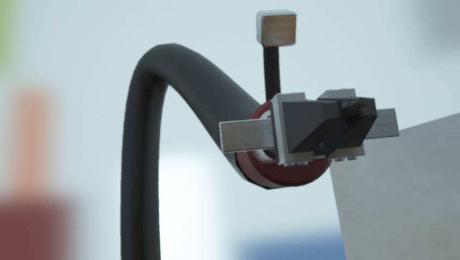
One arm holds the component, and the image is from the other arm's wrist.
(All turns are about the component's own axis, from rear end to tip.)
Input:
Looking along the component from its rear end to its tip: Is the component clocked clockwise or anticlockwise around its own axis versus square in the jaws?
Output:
Anticlockwise

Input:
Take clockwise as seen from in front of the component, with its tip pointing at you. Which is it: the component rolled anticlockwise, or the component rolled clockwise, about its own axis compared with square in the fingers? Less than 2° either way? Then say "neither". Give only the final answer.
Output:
Clockwise

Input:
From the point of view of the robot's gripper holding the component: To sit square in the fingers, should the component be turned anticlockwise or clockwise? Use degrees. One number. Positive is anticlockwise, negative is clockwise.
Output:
-24

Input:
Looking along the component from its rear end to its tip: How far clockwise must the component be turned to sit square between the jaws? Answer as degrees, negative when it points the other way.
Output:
24
